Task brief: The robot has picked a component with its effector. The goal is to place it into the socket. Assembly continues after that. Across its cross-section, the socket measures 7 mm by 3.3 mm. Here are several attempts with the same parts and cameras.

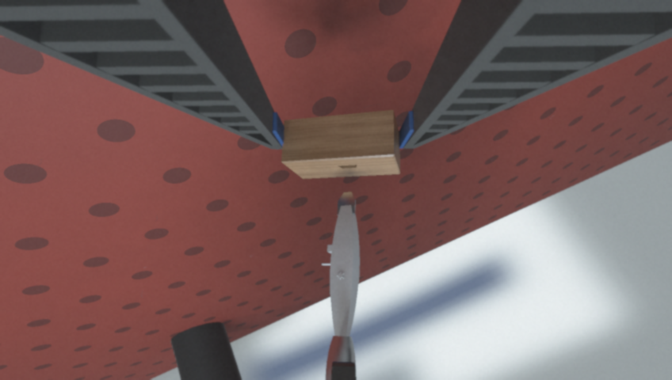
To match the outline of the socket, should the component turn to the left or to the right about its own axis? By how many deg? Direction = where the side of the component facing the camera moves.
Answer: right, 8°

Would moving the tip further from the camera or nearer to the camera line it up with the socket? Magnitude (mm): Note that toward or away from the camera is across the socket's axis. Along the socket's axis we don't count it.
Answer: nearer, 1.8 mm

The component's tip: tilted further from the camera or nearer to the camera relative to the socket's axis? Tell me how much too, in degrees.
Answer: further, 7°

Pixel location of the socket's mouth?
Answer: (348, 166)

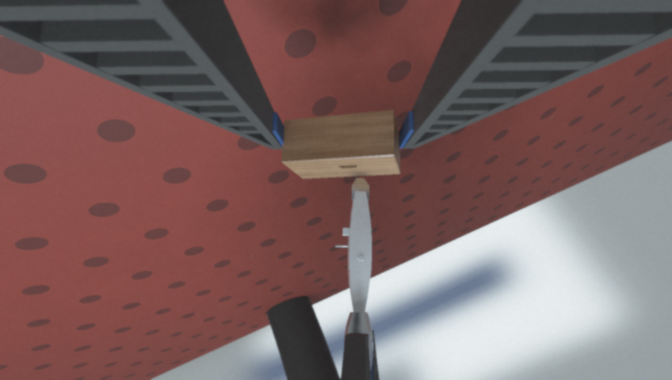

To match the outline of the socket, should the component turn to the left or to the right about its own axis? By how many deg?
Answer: left, 18°

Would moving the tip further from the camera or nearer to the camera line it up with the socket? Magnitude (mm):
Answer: nearer, 6.8 mm

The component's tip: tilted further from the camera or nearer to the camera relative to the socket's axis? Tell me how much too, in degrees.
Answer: 0°

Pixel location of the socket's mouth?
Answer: (348, 166)
